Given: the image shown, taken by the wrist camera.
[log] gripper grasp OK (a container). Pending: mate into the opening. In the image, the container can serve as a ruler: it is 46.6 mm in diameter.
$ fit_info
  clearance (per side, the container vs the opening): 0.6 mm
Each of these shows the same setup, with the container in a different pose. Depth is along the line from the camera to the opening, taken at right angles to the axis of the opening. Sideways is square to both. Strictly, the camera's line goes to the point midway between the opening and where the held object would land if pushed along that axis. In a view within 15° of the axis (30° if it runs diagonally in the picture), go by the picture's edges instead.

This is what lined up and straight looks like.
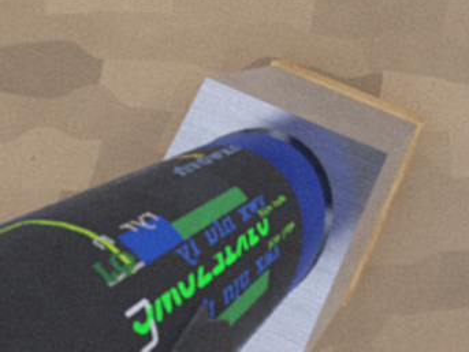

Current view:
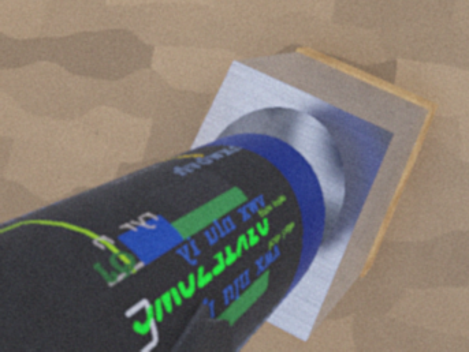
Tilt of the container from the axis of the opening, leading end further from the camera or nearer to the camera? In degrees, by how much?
4° further
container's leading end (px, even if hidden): [243, 219]
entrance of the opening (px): [269, 187]

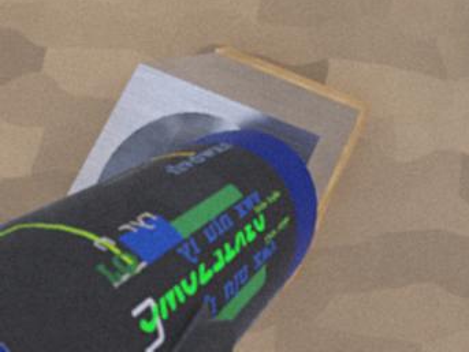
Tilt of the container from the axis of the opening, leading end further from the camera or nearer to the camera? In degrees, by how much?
1° further
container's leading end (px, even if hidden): [233, 214]
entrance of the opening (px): [179, 197]

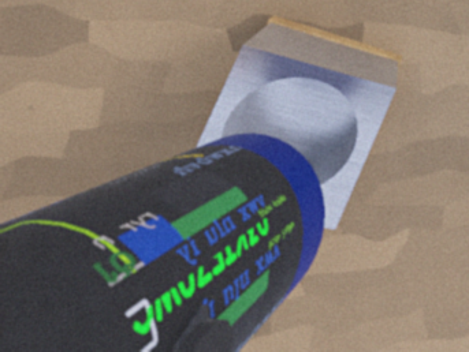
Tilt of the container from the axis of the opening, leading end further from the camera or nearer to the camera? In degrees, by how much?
6° further
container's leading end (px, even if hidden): [243, 219]
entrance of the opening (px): [292, 136]

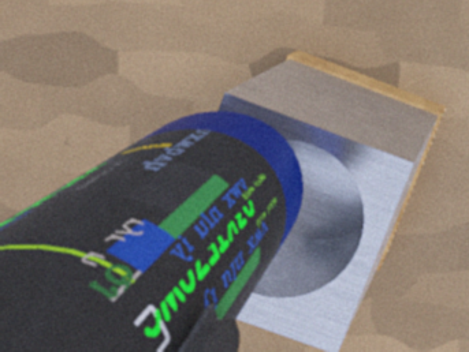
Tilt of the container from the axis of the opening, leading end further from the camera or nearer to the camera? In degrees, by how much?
7° further
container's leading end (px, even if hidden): [216, 191]
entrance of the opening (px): [282, 219]

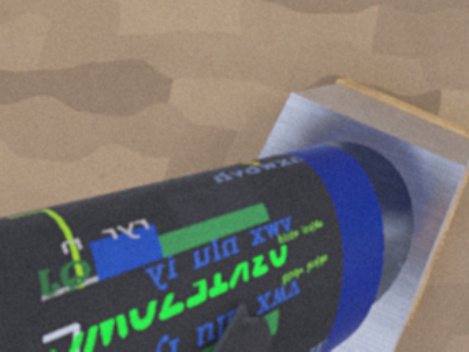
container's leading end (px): [325, 237]
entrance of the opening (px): [331, 228]

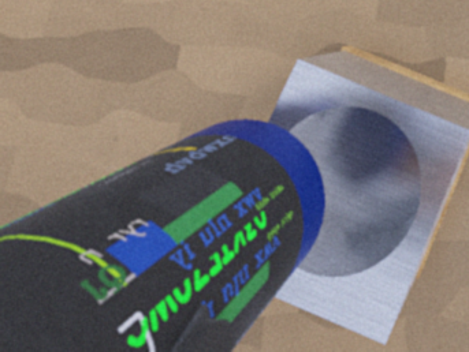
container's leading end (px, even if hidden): [244, 201]
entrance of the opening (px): [341, 189]

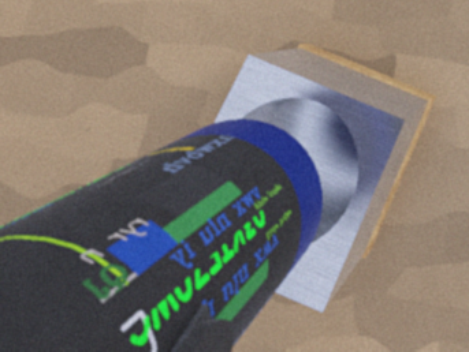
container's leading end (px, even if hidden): [240, 201]
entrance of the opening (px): [285, 172]
